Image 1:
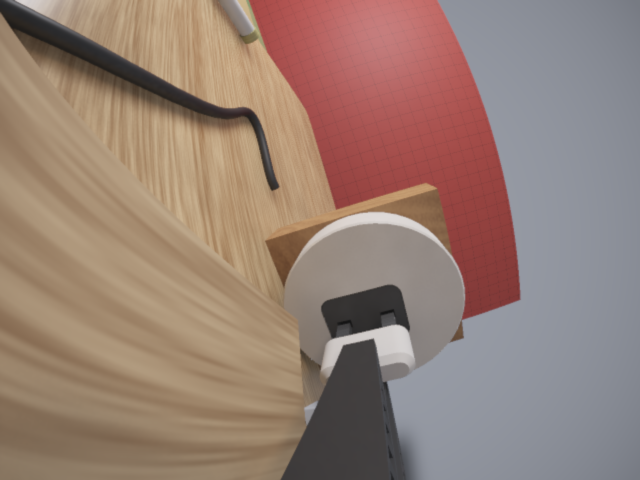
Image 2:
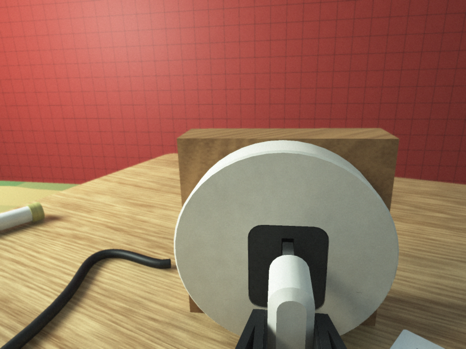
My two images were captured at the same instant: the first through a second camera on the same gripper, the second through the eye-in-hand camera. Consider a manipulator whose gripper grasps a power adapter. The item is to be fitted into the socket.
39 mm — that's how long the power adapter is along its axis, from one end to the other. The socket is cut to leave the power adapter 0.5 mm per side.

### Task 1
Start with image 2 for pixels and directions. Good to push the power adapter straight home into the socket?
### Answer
Yes. It's lined up and straight, so guide it straight in.

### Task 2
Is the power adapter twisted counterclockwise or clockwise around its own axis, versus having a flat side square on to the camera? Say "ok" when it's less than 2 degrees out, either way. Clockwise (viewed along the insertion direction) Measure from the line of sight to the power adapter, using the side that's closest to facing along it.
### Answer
Clockwise
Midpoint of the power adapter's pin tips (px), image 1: (366, 322)
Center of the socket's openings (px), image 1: (366, 320)
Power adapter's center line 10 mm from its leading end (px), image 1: (366, 334)
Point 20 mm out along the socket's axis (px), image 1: (366, 344)
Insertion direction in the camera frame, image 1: [0.14, -0.29, 0.95]
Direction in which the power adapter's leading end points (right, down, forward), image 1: [0.13, -0.30, 0.95]
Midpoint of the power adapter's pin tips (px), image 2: (286, 272)
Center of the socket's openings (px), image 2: (286, 269)
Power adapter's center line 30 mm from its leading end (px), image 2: (289, 324)
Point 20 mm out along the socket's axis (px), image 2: (288, 301)
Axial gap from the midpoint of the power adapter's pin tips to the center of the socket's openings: 1.9 mm
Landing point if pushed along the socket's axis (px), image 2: (286, 269)
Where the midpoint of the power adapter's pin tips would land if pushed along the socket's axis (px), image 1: (366, 320)
